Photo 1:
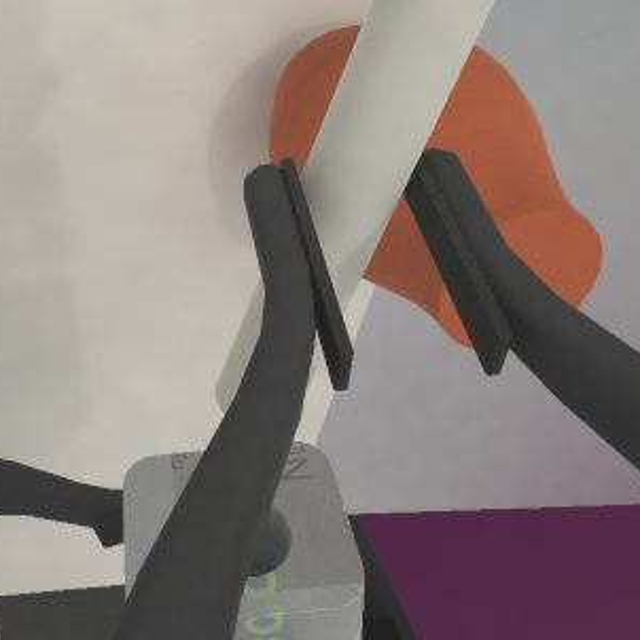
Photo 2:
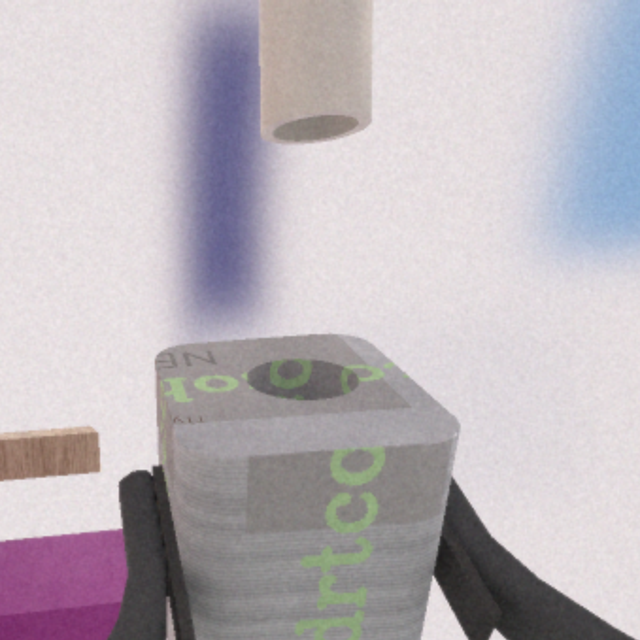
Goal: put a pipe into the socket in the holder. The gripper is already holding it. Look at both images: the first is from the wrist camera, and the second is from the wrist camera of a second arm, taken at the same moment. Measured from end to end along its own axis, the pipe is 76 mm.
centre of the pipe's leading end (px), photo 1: [254, 401]
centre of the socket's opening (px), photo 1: [247, 535]
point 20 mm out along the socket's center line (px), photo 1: [243, 451]
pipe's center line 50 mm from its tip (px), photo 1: [380, 115]
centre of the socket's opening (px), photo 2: [301, 378]
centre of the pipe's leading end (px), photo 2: [314, 128]
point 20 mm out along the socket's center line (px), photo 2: [312, 224]
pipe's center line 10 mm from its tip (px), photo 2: [315, 37]
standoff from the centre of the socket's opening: 30.6 mm
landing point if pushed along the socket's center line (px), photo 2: [298, 373]
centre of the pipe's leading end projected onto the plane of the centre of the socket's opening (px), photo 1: [258, 535]

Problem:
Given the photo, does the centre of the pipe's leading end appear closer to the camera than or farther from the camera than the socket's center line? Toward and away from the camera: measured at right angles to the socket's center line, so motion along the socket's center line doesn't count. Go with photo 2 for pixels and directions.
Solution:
farther

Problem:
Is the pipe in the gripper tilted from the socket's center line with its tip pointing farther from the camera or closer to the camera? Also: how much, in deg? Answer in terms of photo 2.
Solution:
closer, 19 degrees

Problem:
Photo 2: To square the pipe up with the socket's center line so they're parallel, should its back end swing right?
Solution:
yes

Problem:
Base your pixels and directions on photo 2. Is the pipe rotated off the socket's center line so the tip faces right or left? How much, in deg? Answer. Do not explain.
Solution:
right, 4 degrees
